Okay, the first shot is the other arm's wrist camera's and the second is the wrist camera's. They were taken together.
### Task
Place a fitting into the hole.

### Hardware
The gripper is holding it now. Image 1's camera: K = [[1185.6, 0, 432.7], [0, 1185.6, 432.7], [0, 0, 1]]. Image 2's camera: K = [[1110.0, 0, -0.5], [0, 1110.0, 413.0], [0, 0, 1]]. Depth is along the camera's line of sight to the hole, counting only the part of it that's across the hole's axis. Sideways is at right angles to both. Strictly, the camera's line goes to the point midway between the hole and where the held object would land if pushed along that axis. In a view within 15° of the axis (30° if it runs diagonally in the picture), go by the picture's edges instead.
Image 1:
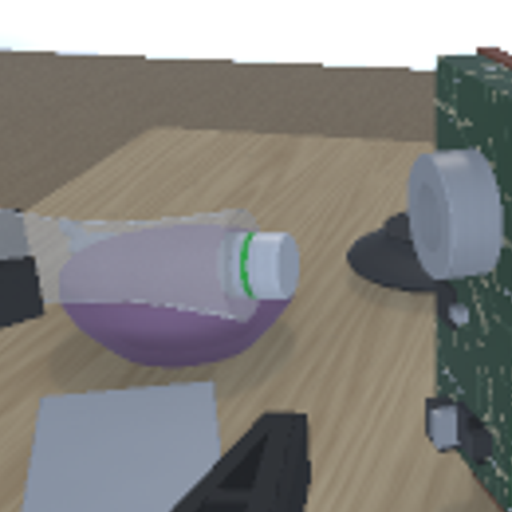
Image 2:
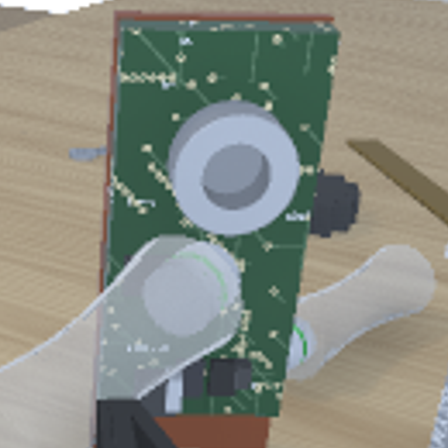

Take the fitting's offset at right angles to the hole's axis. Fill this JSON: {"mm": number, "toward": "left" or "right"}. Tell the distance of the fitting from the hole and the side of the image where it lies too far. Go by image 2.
{"mm": 13, "toward": "left"}
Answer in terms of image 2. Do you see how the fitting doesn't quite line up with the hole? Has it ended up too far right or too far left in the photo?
It's ended up too far left.
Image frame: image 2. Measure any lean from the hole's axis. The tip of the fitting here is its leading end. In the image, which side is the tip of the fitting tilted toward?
Right
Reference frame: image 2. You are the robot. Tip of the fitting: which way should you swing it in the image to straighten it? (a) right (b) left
b
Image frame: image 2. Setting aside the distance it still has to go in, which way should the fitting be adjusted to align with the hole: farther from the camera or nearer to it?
Nearer
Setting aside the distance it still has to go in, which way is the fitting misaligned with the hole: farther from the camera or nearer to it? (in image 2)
Farther
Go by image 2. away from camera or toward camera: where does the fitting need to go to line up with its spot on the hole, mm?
toward camera, 5 mm
